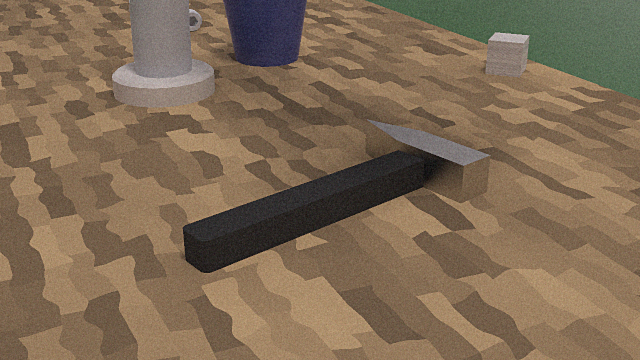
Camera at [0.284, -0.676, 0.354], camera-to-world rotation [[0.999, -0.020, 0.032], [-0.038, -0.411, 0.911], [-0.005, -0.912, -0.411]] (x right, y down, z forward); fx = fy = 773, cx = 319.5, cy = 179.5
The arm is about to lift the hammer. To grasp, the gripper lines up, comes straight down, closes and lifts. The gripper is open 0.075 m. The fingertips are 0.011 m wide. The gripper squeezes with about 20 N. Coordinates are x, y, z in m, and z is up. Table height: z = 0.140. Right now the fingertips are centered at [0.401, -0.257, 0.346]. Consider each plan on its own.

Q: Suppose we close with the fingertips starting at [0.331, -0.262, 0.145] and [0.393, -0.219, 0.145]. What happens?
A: A finger hits the hammer on the way in.

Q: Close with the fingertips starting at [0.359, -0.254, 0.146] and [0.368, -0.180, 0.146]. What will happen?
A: A finger hits the hammer on the way in.

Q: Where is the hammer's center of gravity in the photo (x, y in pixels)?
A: [417, 164]

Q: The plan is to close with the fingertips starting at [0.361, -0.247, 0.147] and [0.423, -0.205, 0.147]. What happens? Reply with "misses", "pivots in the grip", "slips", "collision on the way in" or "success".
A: success

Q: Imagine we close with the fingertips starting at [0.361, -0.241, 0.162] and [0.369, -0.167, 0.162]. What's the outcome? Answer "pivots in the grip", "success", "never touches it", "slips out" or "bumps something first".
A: success

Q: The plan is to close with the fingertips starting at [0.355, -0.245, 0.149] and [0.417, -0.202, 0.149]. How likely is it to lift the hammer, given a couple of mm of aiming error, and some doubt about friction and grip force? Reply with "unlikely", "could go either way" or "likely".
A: likely
